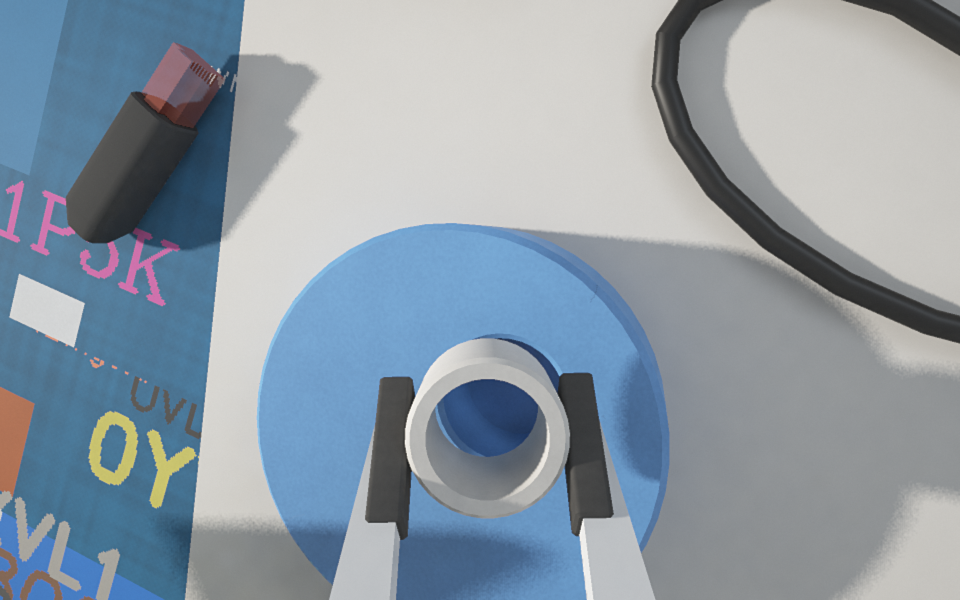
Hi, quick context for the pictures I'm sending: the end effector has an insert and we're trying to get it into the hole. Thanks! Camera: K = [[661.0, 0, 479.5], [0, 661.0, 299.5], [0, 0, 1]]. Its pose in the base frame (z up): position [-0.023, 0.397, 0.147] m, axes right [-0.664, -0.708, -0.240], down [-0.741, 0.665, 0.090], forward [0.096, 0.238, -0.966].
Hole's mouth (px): x=501, y=401
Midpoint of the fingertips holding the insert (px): x=486, y=386
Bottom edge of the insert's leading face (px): x=486, y=473
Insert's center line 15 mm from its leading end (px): x=487, y=430
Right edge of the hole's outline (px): x=564, y=405
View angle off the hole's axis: 18 degrees
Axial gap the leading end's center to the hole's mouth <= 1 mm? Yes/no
No
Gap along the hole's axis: 12.7 mm
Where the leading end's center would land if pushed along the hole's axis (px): x=501, y=390
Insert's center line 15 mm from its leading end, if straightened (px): x=464, y=430
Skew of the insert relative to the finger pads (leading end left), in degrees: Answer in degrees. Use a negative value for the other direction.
0
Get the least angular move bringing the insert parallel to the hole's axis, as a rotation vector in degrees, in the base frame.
[-10, 9, 0]
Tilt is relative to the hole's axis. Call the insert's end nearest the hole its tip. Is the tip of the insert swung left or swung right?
It's swung left.
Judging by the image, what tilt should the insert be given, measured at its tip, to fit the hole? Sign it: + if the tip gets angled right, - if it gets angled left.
14°
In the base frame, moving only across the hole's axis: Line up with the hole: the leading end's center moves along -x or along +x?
-x
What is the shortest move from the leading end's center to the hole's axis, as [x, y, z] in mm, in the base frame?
[-1.6, 1.4, 0.0]
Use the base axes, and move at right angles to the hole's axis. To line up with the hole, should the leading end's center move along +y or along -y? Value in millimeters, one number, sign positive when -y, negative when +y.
-1.4
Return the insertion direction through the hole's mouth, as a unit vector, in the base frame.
[0.00, 0.00, -1.00]
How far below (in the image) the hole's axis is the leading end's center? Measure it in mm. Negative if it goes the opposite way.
-2.1
